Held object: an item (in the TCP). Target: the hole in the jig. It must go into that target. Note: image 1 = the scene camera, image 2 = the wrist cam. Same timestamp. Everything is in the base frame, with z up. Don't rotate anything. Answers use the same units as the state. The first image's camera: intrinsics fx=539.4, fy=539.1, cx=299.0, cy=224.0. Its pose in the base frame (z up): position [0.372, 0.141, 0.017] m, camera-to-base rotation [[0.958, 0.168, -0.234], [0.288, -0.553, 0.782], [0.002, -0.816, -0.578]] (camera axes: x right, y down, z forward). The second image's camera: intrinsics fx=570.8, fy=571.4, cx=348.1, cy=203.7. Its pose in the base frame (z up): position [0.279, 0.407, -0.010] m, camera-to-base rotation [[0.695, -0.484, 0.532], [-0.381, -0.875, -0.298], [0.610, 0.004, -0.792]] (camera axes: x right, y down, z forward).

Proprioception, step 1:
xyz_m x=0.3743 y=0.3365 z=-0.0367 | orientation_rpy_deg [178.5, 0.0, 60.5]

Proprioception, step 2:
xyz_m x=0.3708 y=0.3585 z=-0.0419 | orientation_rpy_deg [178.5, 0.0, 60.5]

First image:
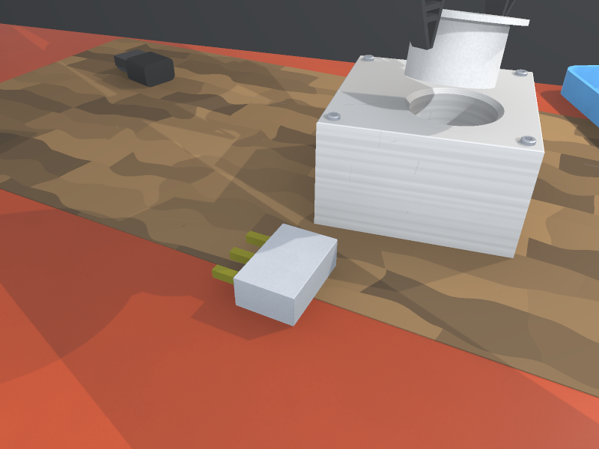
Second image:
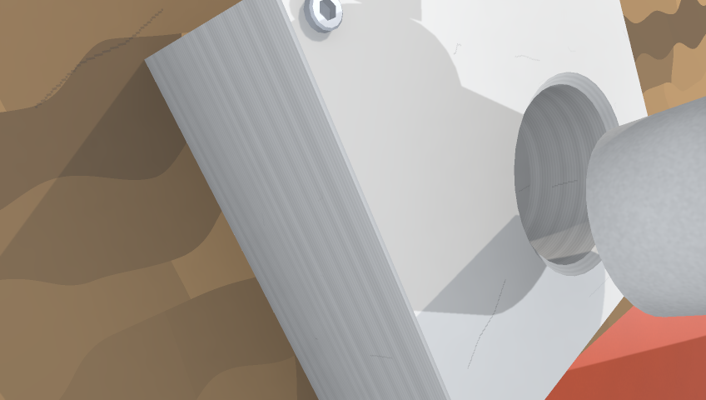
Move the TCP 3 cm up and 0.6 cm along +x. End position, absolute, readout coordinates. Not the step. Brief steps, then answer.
Now at x=0.3708 y=0.3585 z=-0.0419
Move by x=0.0060 y=0.0000 z=0.0300
x: 0.3708 + 0.0060 = 0.3768
y: 0.3585 + 0.0000 = 0.3585
z: -0.0419 + 0.0300 = -0.0119
=> x=0.3768 y=0.3585 z=-0.0119

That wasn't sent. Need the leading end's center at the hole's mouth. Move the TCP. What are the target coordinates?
x=0.3743 y=0.3662 z=-0.0552
